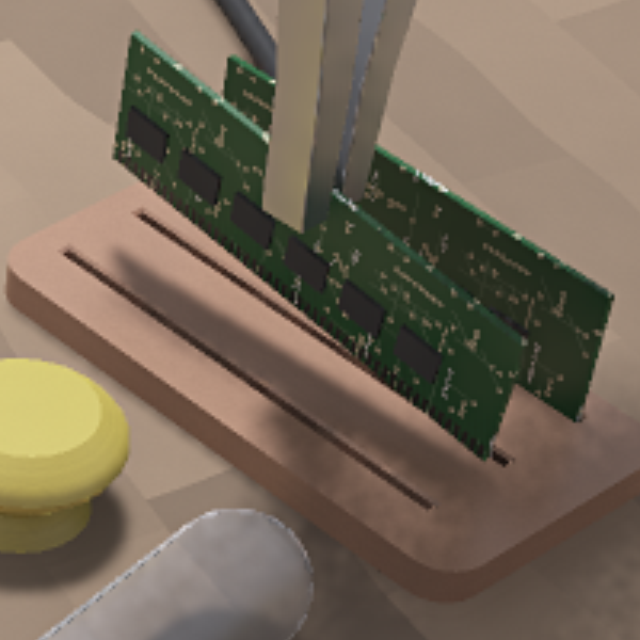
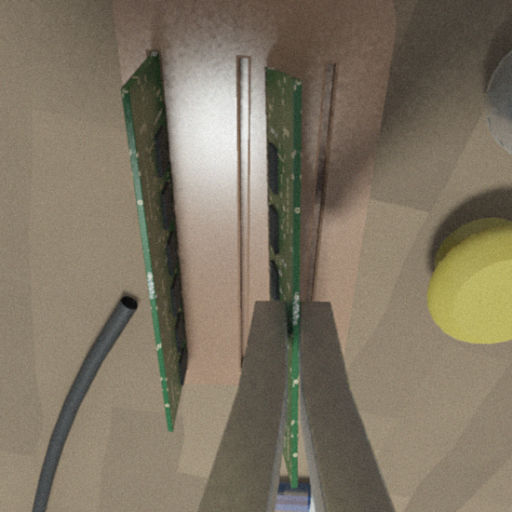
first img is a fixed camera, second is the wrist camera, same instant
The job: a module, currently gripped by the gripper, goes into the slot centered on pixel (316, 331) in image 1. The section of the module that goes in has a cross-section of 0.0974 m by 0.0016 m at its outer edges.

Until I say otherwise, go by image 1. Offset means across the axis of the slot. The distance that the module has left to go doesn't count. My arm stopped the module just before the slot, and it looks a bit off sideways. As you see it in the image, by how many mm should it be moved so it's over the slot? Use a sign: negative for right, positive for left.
-4.8 mm
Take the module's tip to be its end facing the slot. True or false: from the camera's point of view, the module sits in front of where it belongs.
True
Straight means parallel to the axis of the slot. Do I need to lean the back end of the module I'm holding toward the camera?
No.
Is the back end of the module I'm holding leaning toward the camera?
Yes.
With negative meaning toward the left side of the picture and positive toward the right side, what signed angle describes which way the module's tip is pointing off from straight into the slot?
-2°
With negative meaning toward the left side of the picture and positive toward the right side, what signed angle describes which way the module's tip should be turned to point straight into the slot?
+2°
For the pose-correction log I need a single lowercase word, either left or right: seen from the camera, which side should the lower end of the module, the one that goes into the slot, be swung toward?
right
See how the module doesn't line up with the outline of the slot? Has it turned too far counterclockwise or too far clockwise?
counterclockwise
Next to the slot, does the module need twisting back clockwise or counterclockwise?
clockwise
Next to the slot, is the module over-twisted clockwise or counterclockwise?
counterclockwise
